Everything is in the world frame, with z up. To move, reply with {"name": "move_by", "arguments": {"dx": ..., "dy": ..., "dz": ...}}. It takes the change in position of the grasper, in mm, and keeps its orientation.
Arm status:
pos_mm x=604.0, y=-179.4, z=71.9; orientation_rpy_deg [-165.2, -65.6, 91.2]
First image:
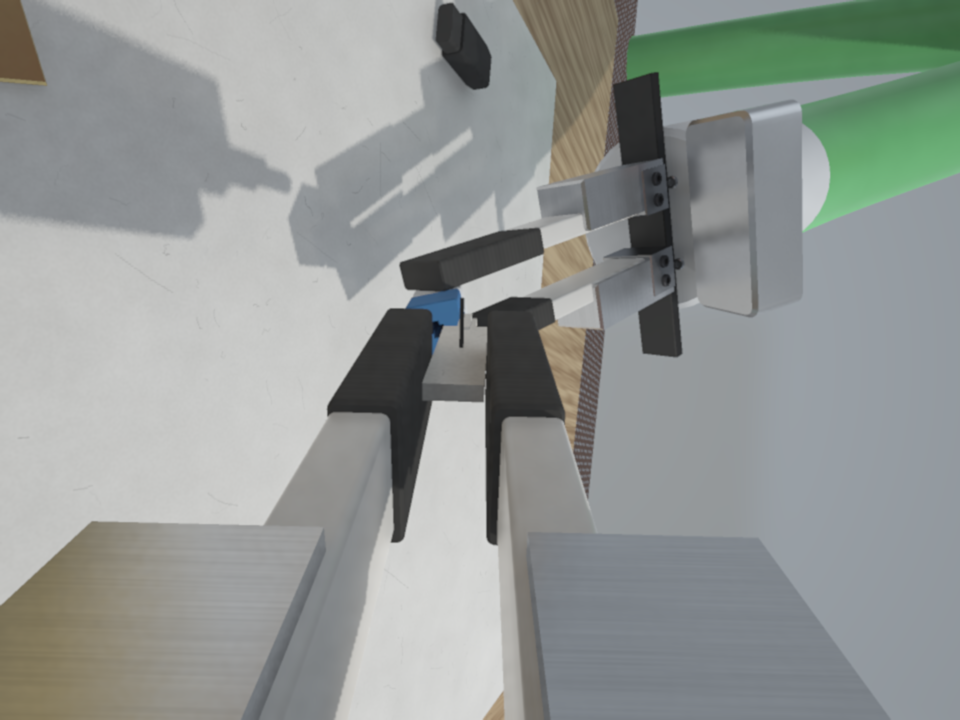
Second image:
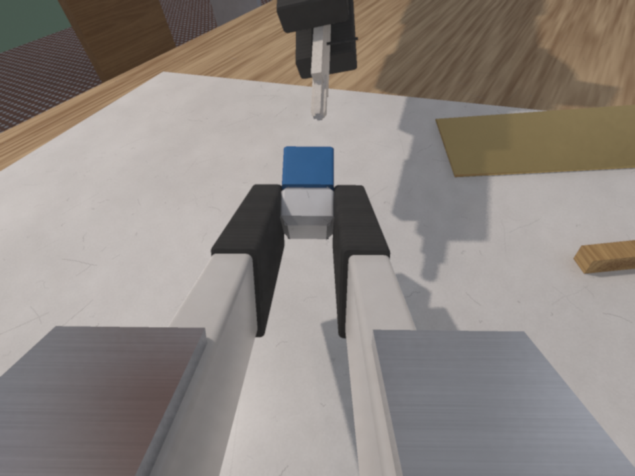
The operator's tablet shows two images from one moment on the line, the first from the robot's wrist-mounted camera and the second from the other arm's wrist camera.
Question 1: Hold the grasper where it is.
{"name": "move_by", "arguments": {"dx": 0.0, "dy": 0.0, "dz": 0.0}}
